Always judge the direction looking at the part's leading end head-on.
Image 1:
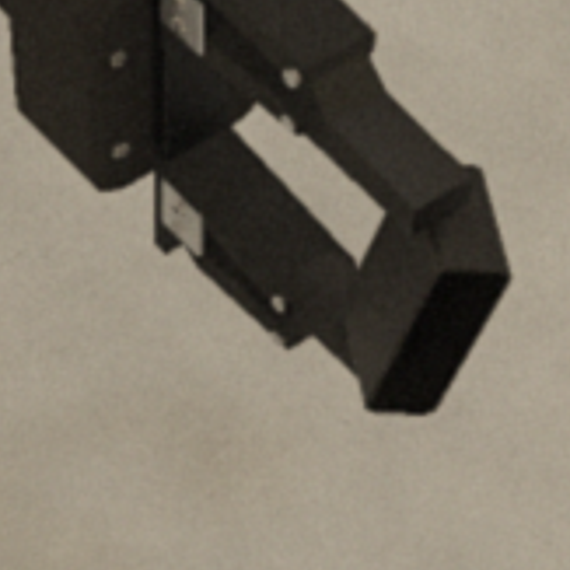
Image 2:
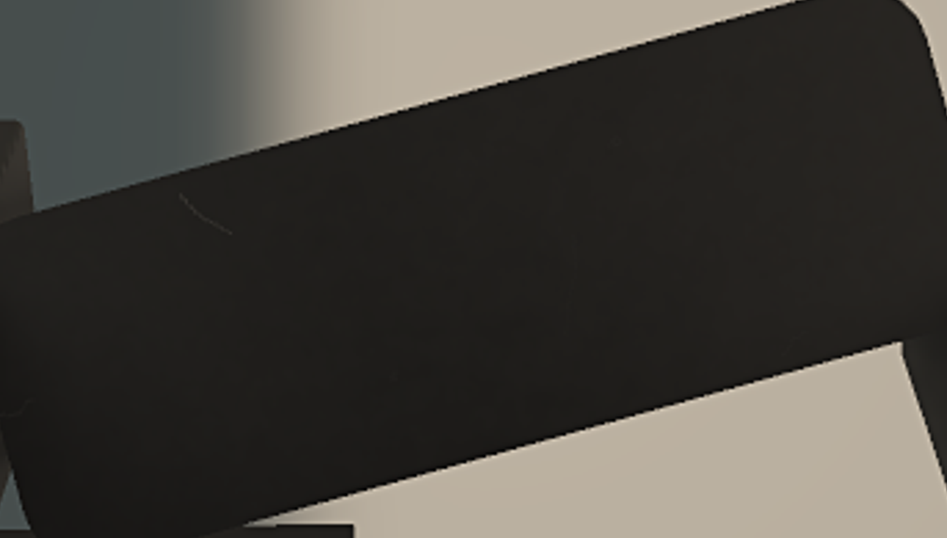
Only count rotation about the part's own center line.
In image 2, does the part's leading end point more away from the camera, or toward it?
Away
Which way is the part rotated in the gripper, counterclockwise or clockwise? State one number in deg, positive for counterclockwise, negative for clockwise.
-15.6
